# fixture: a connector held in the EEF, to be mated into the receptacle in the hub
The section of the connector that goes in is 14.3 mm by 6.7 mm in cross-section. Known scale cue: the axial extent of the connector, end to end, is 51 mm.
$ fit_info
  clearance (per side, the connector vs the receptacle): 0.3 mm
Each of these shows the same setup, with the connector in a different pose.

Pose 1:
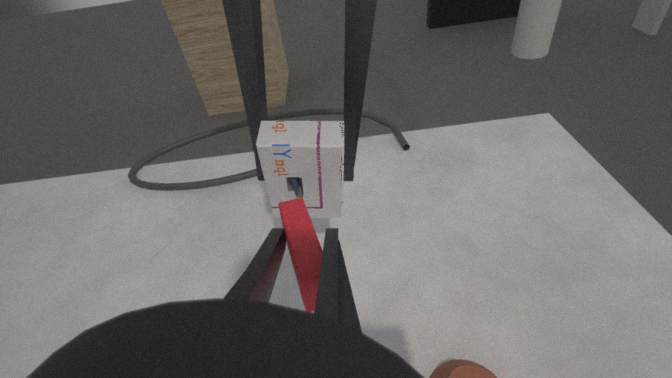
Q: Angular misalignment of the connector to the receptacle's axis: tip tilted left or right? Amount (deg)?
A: Left, 16 degrees
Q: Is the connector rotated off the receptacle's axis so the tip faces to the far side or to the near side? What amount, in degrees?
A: Far side, 15 degrees
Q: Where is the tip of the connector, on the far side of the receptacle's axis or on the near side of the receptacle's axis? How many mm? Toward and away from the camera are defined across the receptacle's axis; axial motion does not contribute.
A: Far side, 3 mm
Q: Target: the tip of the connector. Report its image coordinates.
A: (288, 203)
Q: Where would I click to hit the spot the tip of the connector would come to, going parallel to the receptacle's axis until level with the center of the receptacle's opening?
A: (290, 190)

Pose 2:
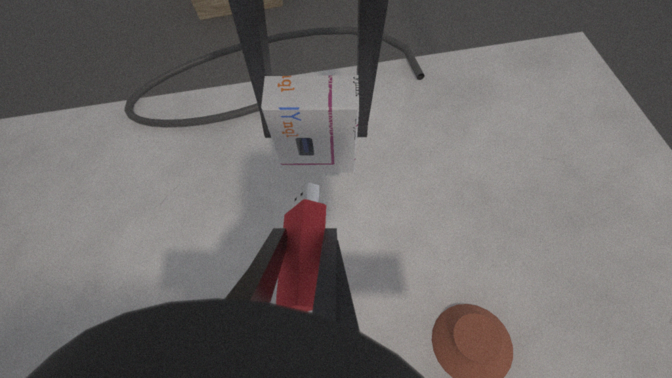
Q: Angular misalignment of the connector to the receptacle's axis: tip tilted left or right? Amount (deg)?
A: Right, 1 degree
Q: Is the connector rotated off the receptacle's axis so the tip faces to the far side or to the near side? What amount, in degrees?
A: Far side, 2 degrees
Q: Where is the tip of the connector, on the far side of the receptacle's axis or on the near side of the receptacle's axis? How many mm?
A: Far side, 8 mm
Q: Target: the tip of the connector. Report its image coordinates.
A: (306, 189)
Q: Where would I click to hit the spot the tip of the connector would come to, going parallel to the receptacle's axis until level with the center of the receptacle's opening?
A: (307, 156)

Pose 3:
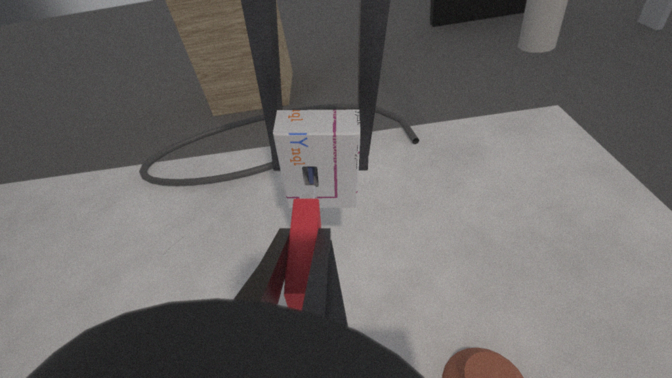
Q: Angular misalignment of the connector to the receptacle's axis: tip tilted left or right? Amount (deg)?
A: 0 degrees
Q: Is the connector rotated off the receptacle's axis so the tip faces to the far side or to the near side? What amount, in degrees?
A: 0 degrees
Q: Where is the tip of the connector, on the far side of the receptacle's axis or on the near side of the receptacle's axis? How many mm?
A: 0 mm
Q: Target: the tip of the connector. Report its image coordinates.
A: (309, 195)
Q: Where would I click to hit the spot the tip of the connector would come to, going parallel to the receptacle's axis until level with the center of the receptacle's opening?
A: (310, 177)

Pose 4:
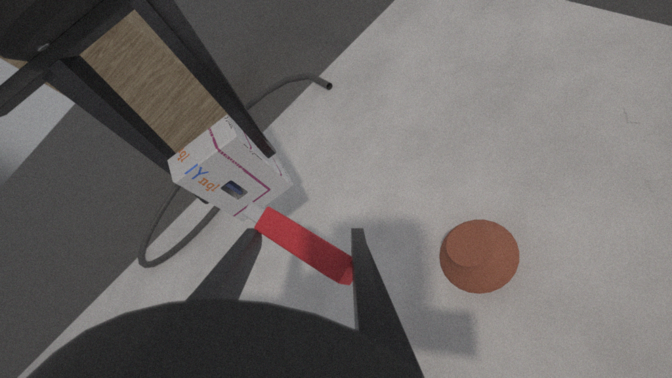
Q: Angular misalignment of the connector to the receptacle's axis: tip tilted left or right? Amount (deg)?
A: Left, 29 degrees
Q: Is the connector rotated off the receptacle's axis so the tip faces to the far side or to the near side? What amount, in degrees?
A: Near side, 2 degrees
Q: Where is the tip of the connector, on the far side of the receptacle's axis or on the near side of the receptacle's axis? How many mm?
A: Near side, 14 mm
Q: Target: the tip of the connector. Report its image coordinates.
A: (253, 211)
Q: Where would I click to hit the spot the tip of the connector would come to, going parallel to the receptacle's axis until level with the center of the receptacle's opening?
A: (236, 169)
